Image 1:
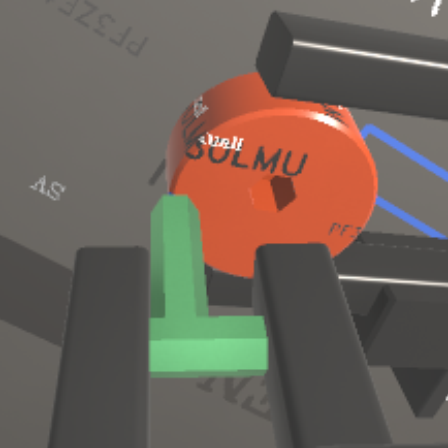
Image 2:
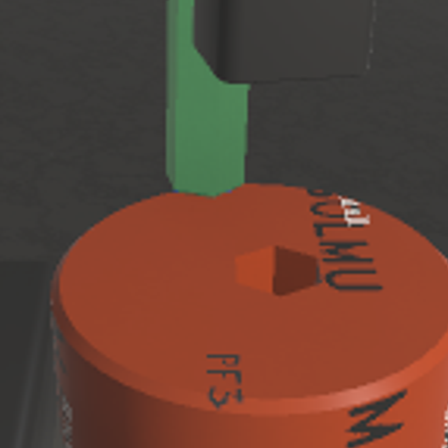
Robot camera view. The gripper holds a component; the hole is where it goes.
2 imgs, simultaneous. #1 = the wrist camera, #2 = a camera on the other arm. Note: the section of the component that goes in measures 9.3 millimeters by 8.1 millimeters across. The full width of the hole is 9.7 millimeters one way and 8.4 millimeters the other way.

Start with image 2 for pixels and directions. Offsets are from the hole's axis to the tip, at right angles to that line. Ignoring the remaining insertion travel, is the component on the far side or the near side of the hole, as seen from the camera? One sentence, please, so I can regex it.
It is on the far side.
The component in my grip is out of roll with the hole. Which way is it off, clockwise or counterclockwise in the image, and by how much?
Counterclockwise, by 13°.
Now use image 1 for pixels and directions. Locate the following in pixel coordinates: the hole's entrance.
(272, 193)
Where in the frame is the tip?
(174, 210)
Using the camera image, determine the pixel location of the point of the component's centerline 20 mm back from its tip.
(177, 279)
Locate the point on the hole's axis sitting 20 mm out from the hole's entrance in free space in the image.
(290, 262)
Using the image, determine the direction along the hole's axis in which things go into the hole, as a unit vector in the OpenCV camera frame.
[-0.03, -0.57, 0.82]
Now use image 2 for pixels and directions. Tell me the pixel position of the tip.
(204, 182)
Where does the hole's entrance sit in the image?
(277, 269)
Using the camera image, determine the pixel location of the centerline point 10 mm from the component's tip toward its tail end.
(206, 102)
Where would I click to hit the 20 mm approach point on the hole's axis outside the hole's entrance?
(285, 86)
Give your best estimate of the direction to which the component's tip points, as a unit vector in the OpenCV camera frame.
[-0.02, 0.91, 0.42]
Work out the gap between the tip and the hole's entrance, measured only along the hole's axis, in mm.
0.7
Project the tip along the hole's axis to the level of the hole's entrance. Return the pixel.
(204, 188)
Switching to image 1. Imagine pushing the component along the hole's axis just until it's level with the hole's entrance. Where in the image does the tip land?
(174, 208)
